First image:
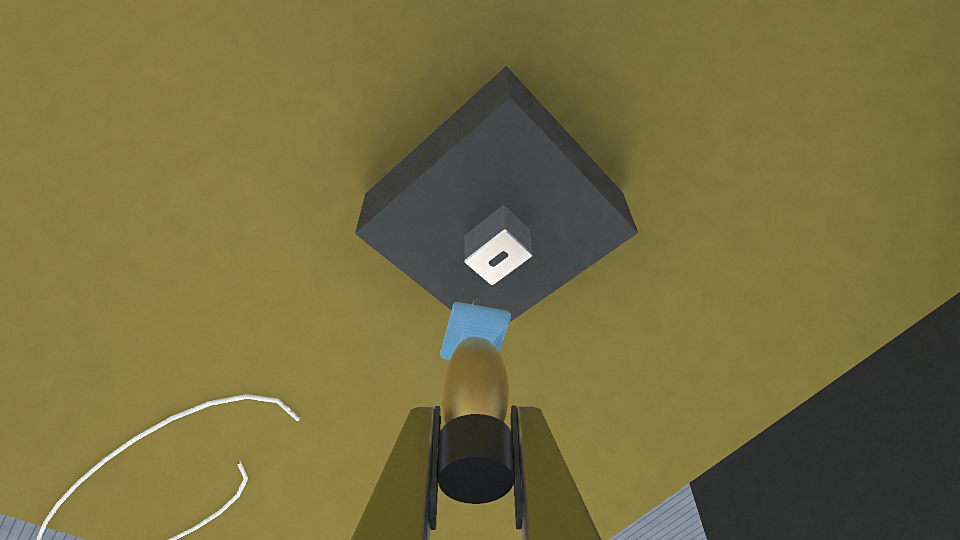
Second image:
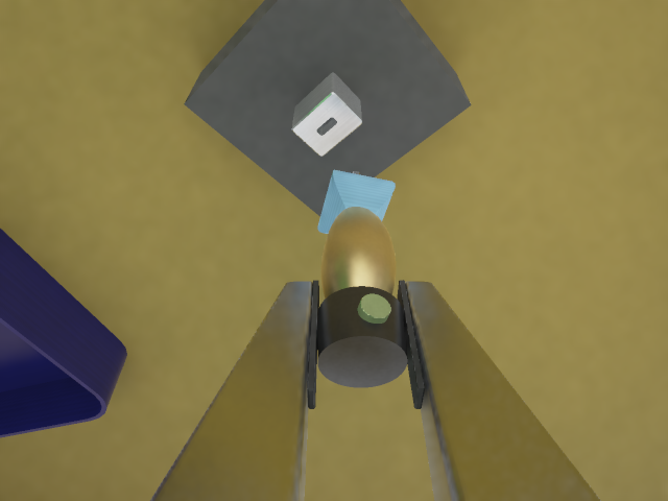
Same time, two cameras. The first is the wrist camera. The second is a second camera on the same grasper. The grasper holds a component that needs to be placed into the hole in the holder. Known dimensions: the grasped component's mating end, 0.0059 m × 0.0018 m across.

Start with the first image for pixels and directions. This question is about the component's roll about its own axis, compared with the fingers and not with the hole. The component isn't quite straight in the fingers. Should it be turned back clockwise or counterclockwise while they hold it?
It should be turned back counterclockwise, 13 degrees.
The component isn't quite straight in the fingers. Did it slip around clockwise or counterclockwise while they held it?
It slipped around clockwise, 13 degrees.
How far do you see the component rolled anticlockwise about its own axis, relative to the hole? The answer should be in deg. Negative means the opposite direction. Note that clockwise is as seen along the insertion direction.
34
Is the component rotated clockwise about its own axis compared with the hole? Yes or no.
no
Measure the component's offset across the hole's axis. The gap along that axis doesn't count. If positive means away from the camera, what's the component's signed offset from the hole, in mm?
-2.2 mm
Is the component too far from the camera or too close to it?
Too close to the camera, by 2.2 mm.
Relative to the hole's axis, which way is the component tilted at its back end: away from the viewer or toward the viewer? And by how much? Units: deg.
0°
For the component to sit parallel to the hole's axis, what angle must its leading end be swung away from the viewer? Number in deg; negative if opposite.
0
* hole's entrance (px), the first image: (498, 259)
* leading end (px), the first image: (474, 306)
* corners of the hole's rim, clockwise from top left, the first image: (487, 262), (503, 250), (509, 255), (493, 267)
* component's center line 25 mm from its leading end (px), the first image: (475, 373)
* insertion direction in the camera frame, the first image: [-0.01, -0.59, 0.81]
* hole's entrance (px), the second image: (326, 126)
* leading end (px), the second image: (353, 180)
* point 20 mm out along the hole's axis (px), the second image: (325, 163)
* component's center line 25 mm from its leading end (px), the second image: (356, 245)
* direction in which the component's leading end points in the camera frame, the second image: [0.00, -0.68, 0.74]
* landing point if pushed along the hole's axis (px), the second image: (351, 132)
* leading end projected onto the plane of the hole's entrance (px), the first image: (474, 253)
